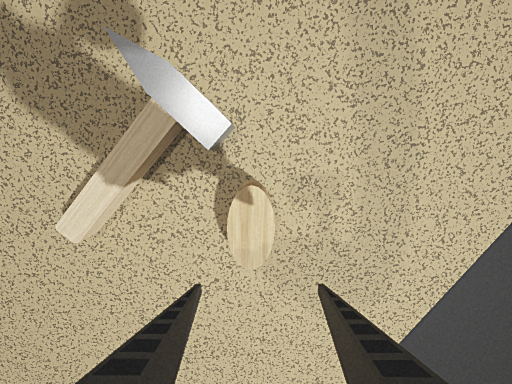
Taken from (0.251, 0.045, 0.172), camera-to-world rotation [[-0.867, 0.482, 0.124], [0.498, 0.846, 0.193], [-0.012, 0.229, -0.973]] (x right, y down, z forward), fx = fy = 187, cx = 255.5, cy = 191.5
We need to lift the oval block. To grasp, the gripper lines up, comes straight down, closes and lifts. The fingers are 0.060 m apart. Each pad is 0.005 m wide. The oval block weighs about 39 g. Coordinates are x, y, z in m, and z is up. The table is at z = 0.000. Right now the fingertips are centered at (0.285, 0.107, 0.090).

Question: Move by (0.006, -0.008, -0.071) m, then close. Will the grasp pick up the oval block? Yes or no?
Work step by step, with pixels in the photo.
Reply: Open fingertips: (214, 225) and (282, 224)
Their height above the table: 0.018 m
Way in: clear.
The fingers overlap it by 0.009 m from their tips.
Width at the pads: 0.040 m
Once gripped, the pads press on it head-on.
Weight: about 39 g
Center of mass: (251, 223), 0.001 m horizontally from the middle of where it's gripped
The pads can hold that.
Answer: Yes
